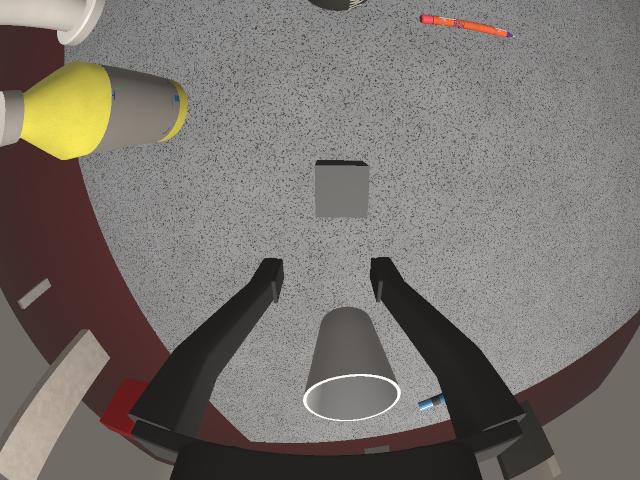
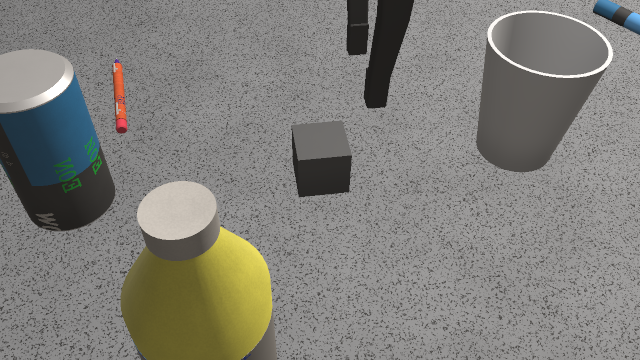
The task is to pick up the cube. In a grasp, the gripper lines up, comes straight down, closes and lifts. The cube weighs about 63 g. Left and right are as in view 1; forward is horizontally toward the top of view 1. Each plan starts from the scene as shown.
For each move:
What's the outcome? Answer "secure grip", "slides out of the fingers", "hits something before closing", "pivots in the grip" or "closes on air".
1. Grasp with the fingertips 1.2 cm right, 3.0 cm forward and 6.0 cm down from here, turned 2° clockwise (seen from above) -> closes on air
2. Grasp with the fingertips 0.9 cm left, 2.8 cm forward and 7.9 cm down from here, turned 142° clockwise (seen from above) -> hits something before closing
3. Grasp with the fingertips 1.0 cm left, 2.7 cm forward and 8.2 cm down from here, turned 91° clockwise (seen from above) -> secure grip
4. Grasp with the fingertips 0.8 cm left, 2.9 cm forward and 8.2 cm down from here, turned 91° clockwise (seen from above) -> secure grip
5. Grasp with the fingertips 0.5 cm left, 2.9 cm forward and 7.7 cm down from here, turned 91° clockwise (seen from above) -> secure grip
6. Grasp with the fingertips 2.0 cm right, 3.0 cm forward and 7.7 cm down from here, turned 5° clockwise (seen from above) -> hits something before closing
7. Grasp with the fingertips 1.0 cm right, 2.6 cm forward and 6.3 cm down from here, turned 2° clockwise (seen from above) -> closes on air
